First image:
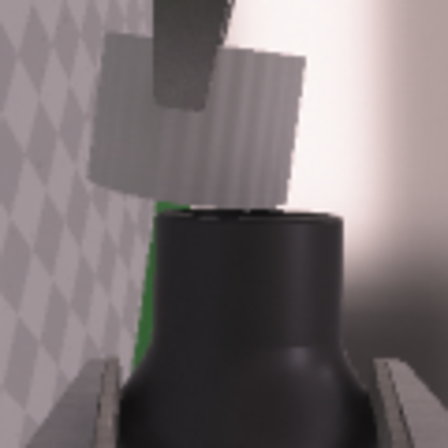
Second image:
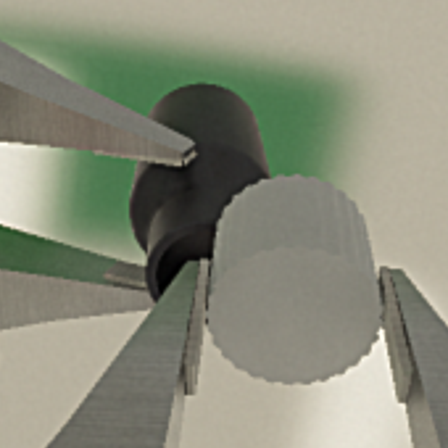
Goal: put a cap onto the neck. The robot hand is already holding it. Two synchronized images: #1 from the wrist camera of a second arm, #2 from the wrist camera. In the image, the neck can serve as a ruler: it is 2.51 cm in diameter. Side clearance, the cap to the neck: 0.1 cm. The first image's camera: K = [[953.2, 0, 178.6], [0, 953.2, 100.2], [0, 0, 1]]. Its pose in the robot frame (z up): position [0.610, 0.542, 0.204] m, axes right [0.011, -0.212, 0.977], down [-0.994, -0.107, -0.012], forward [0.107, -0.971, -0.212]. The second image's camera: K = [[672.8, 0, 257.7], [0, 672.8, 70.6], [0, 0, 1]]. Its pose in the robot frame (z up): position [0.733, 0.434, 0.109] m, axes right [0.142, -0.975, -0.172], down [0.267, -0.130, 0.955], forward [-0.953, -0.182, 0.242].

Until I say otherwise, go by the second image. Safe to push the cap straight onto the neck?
No. Tilt the cap's tail end 7° to the right and 5° toward the viewer, pivoting on its leading end. Shift the cap 18.6 mm to the left and 6.7 mm away from the viewer. Then guide it straight on.
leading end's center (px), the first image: (186, 187)
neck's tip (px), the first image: (248, 213)
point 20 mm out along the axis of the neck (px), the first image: (251, 65)
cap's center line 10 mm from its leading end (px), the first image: (195, 123)
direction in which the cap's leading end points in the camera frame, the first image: [-0.13, 0.99, 0.07]
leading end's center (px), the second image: (291, 239)
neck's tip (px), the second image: (205, 275)
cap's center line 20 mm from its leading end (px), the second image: (293, 309)
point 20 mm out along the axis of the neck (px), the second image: (207, 338)
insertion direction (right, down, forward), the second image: [-0.09, -0.28, 0.96]
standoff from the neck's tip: 2.6 mm
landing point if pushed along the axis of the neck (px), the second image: (289, 233)
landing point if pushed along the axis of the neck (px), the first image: (186, 205)
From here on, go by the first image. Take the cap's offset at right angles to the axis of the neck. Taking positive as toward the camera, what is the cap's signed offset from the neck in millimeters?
-17.6 mm
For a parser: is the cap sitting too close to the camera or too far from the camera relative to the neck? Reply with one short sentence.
It is too far from the camera.
